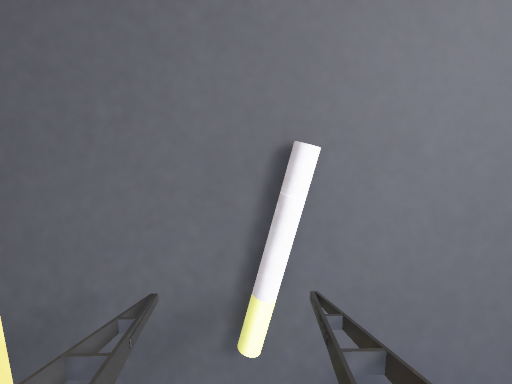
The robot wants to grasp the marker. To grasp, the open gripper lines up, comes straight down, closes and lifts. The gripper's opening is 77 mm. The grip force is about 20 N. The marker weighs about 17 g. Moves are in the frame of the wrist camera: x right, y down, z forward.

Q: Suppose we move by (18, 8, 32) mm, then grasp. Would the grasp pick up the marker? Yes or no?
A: No

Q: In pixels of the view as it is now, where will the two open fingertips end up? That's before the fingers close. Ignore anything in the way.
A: (204, 291) and (328, 289)

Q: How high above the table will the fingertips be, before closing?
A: 15 mm

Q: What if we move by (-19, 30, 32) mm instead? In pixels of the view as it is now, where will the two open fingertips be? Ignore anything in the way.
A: (145, 328) and (269, 326)

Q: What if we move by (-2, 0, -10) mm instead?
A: (145, 305) and (308, 302)

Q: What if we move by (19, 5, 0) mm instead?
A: (196, 308) and (346, 305)

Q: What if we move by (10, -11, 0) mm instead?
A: (177, 275) and (328, 273)
